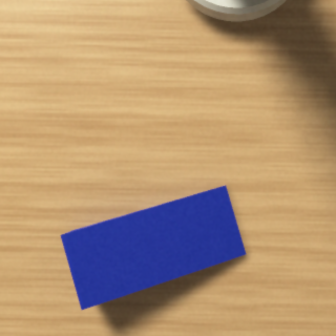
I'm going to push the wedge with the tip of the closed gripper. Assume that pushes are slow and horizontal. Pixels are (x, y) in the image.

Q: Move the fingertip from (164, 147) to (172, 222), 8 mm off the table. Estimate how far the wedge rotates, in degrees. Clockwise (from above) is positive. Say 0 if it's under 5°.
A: 23
